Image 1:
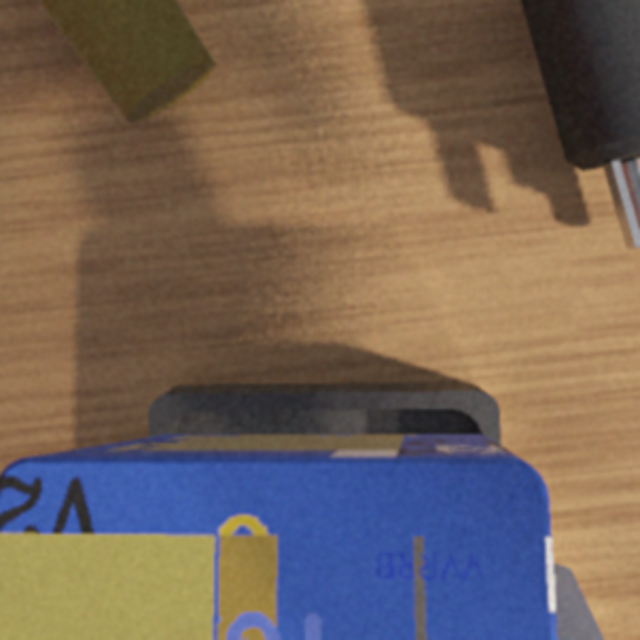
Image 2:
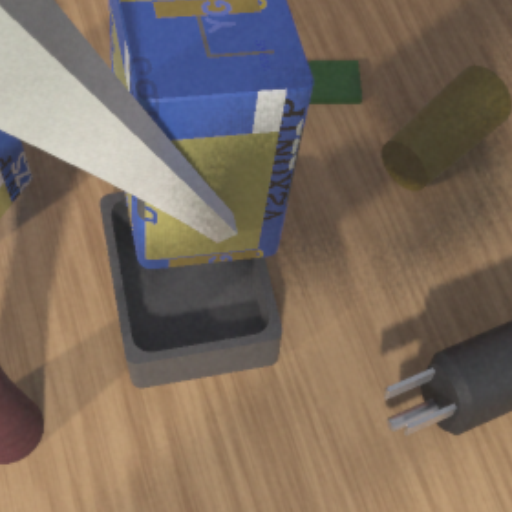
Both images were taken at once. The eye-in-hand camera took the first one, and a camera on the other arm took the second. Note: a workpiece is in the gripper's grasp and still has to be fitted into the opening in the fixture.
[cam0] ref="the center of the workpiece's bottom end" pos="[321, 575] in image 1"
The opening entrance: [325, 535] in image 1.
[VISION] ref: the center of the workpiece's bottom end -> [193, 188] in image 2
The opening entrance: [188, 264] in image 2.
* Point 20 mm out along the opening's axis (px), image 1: [324, 563]
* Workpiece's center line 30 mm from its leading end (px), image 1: [297, 617]
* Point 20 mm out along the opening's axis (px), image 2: [185, 229]
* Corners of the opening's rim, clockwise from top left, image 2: [108, 201], [236, 181], [273, 331], [135, 355]
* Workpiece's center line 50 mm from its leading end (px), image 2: [204, 43]
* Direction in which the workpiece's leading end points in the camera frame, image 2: [-0.10, 0.48, 0.87]
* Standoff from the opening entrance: 39.1 mm
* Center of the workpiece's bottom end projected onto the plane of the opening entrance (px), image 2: [197, 261]
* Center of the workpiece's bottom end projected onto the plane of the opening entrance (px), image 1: [322, 517]
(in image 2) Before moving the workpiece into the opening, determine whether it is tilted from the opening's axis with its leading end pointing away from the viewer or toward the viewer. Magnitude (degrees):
Toward, 5 deg
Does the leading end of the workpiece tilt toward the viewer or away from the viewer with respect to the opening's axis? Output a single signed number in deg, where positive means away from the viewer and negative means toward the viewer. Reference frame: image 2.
-5
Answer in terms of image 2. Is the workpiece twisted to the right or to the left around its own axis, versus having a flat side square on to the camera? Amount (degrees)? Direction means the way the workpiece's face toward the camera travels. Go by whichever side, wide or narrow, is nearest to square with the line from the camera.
Right, 14 deg
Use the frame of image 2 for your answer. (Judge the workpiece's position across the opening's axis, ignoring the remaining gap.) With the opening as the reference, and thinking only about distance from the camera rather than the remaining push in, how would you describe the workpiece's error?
Further from the camera than the target
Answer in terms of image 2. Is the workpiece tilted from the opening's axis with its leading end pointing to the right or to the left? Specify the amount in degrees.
Left, 5 deg
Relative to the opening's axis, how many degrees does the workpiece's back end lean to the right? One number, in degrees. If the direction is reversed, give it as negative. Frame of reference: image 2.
+5
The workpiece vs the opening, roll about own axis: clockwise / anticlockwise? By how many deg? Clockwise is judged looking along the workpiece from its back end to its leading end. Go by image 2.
0 deg
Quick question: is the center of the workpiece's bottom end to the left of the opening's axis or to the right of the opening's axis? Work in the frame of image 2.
Right
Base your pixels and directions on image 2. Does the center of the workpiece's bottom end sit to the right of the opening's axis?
Yes
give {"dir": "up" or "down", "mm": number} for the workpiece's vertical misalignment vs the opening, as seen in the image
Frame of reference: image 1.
{"dir": "up", "mm": 3.0}
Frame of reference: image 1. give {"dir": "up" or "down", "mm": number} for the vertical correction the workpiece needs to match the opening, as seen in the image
{"dir": "down", "mm": 3.0}
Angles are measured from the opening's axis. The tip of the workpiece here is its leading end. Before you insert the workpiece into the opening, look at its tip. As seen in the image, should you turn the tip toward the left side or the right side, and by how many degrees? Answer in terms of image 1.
The left side, 5 degrees
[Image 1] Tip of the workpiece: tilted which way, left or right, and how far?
5° to the right
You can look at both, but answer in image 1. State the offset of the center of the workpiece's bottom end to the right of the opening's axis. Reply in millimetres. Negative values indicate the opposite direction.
-0.4
